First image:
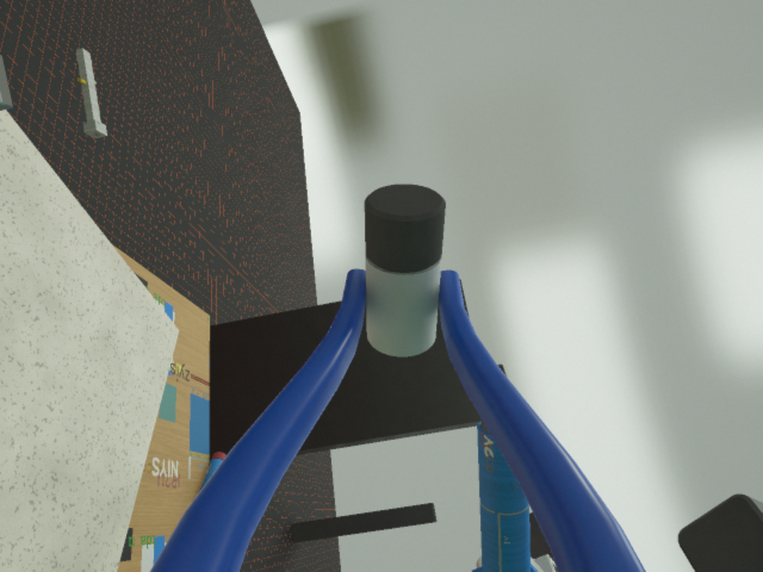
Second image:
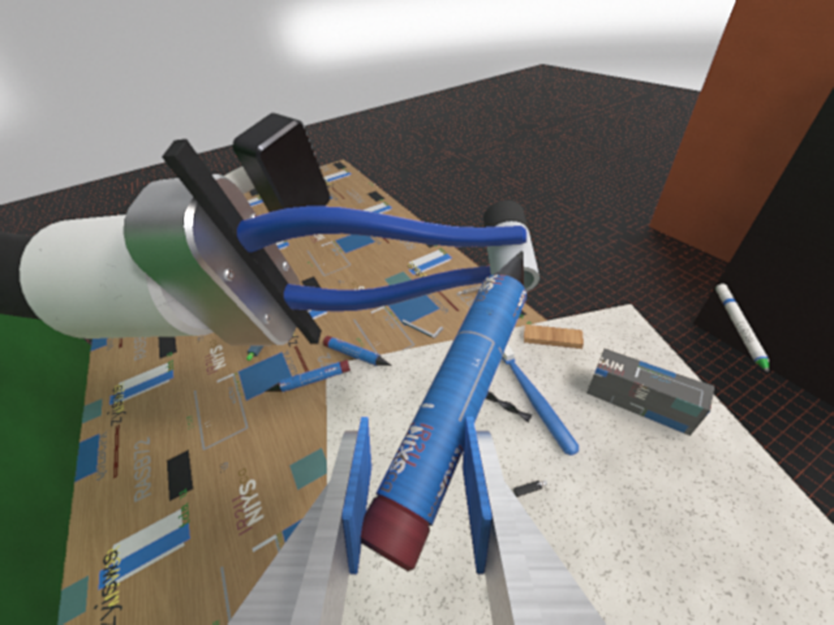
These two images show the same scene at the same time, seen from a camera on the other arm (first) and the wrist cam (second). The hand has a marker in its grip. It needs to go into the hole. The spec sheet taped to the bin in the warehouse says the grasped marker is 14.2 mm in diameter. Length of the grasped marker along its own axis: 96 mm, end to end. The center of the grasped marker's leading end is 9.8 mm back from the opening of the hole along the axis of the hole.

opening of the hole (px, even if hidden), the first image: (401, 333)
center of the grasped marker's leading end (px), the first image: (500, 364)
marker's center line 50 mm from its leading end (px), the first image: (504, 527)
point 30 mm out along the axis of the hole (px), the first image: (399, 408)
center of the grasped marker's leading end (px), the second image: (521, 252)
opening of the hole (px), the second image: (515, 281)
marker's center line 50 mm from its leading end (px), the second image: (466, 373)
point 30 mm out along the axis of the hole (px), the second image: (527, 344)
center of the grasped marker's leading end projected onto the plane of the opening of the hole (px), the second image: (517, 232)
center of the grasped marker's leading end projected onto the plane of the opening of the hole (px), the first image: (505, 338)
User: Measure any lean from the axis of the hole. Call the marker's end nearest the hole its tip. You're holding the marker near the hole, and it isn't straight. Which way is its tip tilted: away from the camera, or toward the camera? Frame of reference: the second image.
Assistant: away
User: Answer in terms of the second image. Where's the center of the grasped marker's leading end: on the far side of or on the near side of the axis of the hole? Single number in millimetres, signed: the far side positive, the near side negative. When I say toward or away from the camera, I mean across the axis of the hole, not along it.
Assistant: -28
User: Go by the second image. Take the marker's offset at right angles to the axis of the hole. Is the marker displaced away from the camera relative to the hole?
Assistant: No
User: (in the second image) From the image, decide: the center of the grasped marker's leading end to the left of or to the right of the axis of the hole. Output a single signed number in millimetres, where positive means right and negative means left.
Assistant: 4
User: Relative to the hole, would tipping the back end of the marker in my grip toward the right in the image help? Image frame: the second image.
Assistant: Yes
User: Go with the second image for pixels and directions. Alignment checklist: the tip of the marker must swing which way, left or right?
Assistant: left
